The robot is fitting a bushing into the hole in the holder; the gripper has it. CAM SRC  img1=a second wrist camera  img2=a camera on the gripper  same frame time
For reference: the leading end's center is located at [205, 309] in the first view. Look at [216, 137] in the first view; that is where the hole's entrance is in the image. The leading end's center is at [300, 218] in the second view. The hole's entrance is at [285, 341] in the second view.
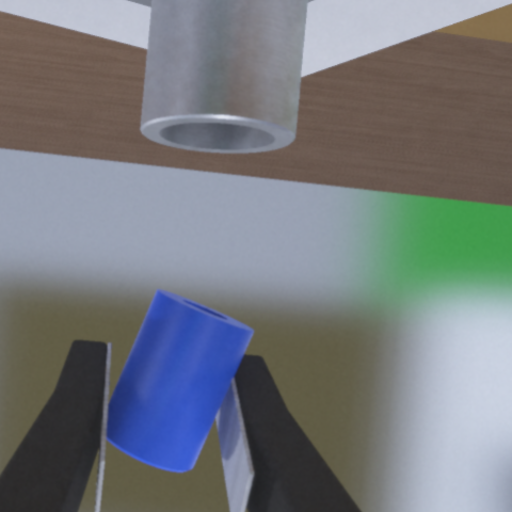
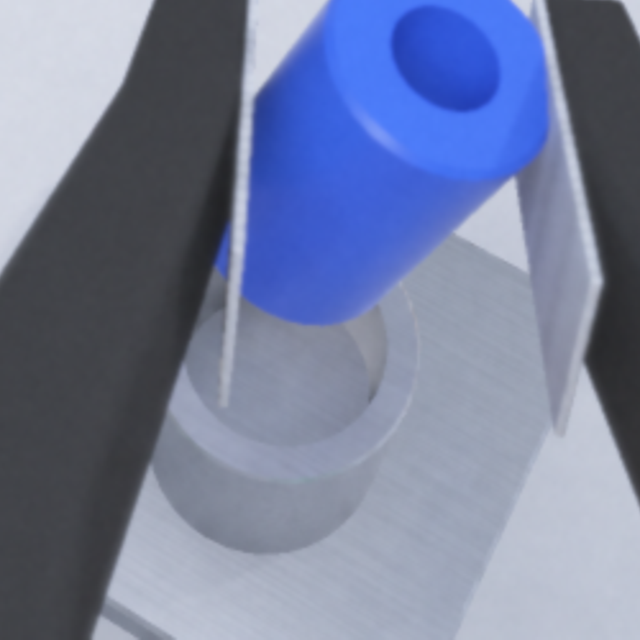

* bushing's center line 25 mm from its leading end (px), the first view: [153, 428]
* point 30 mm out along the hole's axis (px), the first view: [201, 297]
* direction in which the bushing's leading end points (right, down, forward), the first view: [0.38, -0.92, -0.12]
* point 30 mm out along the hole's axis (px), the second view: [308, 238]
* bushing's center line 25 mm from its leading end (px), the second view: [422, 83]
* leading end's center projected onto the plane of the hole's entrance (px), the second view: [276, 331]
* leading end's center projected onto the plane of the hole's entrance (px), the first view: [220, 138]
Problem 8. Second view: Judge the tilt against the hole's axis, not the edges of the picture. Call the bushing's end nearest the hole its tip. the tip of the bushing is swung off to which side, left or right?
left
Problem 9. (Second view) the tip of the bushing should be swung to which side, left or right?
right
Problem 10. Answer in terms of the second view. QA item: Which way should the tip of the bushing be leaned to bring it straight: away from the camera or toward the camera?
The tip should be leaned 9° away from the camera.
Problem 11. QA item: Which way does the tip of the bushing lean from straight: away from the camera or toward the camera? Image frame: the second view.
The tip leans 9° toward the camera.
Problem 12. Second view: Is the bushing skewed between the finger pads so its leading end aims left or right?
left
